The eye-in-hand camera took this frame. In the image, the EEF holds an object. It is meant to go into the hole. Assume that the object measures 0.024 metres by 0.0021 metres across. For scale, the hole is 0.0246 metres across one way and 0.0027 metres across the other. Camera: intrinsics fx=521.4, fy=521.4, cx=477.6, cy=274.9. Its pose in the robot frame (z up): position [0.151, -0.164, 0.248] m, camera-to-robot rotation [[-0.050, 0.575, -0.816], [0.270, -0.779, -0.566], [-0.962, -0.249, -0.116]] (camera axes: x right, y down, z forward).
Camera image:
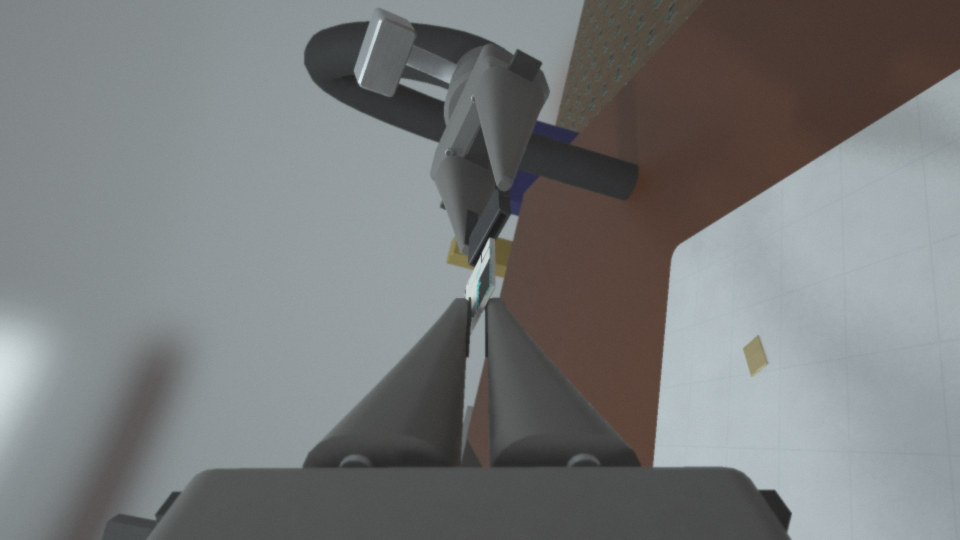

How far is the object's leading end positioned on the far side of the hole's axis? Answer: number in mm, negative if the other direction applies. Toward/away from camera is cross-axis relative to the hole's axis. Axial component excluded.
6.5
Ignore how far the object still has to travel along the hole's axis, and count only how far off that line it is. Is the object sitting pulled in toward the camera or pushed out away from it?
Pushed out away from the camera, 6.5 mm.
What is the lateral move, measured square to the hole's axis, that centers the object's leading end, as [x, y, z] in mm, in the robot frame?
[-0.5, 7.3, -1.6]
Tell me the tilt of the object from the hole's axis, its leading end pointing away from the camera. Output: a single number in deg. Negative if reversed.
0
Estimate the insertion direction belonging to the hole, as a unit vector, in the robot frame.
[-1.00, -0.07, 0.03]
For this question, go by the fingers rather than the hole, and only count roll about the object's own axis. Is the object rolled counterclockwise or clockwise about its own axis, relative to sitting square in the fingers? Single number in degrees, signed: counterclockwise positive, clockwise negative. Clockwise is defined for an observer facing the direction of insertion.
-23
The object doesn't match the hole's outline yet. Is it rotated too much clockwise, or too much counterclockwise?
It's rotated too much counterclockwise.
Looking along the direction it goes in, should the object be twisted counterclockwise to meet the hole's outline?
No.
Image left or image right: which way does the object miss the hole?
Image left
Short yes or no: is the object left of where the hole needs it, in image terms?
Yes
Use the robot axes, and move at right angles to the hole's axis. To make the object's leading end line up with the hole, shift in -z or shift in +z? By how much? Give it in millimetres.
-z, 1.6 mm
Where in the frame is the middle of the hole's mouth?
(489, 240)
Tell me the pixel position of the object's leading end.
(479, 264)
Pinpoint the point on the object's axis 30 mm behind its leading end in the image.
(478, 310)
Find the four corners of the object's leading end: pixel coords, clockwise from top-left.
(489, 237), (494, 239), (470, 289), (465, 287)
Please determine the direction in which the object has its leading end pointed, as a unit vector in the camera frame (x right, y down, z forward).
[0.02, -0.53, 0.85]
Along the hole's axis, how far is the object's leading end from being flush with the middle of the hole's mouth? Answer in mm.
6.7 mm
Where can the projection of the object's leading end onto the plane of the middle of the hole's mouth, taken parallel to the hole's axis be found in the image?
(479, 255)
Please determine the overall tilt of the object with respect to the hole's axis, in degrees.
1°
